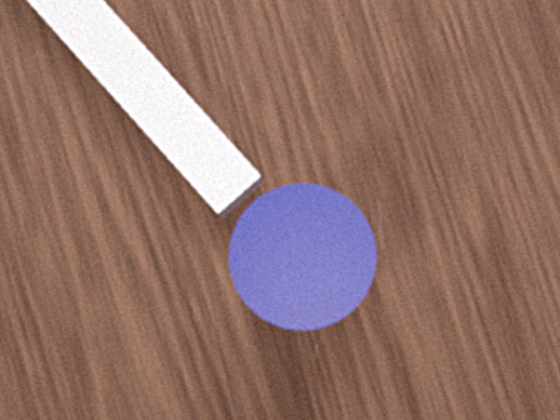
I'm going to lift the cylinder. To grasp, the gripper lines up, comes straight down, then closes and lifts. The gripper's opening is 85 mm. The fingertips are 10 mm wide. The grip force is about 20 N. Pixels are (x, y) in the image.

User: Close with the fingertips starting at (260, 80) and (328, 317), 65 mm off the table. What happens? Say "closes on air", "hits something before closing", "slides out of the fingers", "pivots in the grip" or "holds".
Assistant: hits something before closing
